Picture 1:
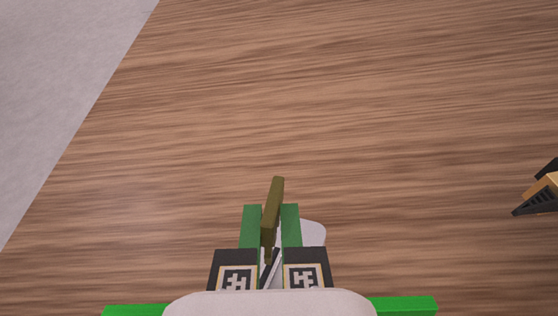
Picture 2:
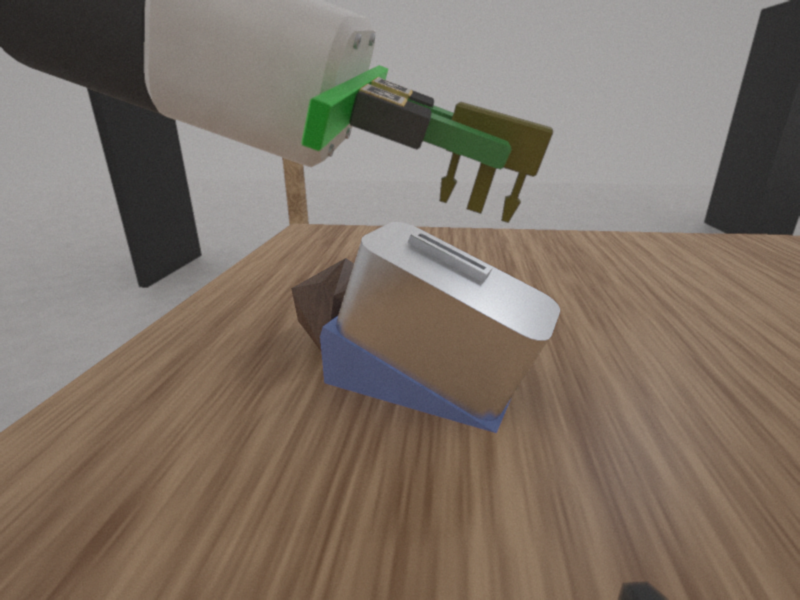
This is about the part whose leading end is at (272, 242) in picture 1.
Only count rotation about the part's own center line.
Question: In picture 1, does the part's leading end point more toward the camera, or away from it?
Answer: away
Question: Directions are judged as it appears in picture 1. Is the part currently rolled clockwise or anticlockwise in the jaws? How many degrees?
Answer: 11° clockwise
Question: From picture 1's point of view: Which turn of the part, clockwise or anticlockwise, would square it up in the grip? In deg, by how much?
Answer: 11° anticlockwise
